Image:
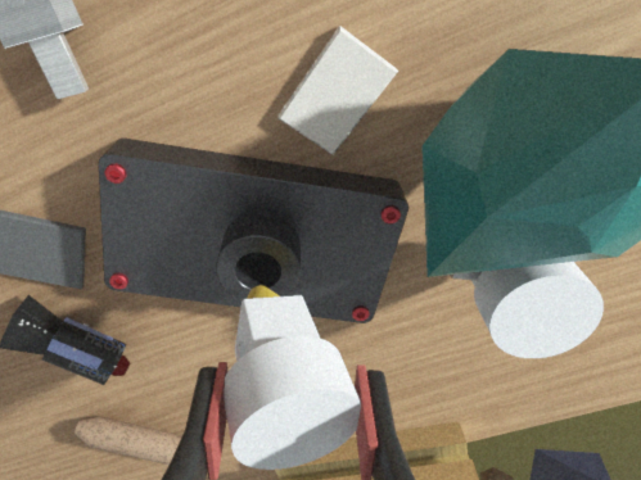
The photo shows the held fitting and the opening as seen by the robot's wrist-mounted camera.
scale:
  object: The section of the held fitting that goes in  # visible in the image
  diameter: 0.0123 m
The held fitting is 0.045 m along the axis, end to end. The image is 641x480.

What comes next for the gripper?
Tilt the held fitting's rear end 16 degrees left and 4 degrees toward the camera, pivoting on its tip. Shift the held fitting 0.001 m left and 0.003 m toward the camera. Then slide it straight in.
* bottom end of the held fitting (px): (258, 293)
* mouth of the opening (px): (258, 271)
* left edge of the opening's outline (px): (234, 269)
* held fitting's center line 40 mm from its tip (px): (293, 413)
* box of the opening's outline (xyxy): [234, 252, 281, 290]
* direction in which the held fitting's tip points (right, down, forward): [-0.26, -0.58, 0.77]
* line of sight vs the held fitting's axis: 46 degrees
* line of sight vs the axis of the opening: 36 degrees
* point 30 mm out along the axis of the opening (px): (248, 343)
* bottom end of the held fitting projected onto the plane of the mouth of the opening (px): (260, 280)
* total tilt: 17 degrees
